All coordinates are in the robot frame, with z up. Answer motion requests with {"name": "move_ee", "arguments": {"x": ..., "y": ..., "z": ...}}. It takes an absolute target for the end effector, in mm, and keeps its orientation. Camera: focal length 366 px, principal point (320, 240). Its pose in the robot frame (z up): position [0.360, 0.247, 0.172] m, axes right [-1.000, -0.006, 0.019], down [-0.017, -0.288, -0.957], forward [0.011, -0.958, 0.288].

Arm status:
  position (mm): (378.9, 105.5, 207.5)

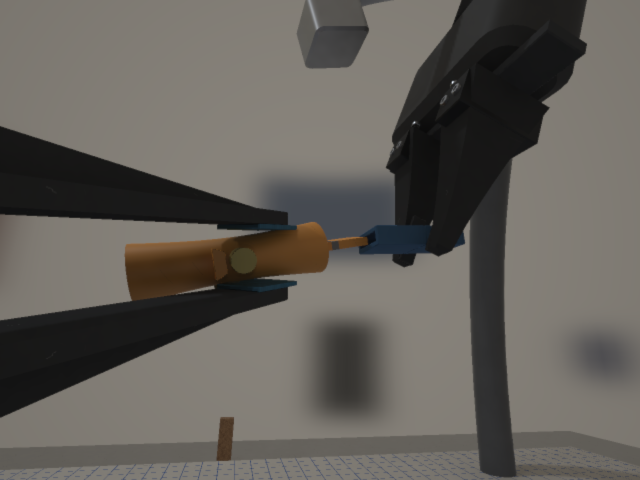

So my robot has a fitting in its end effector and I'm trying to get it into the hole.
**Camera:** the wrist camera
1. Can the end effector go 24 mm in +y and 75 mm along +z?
{"name": "move_ee", "arguments": {"x": 378.9, "y": 129.5, "z": 282.5}}

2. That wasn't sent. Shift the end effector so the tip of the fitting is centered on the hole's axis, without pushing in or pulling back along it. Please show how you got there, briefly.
Now at (378.9, 105.5, 207.5)
Move by (-1.4, 4.4, -1.2)
x: 378.9 - 1.4 = 377.5
y: 105.5 + 4.4 = 109.9
z: 207.5 - 1.2 = 206.3
=> {"name": "move_ee", "arguments": {"x": 377.5, "y": 109.9, "z": 206.3}}
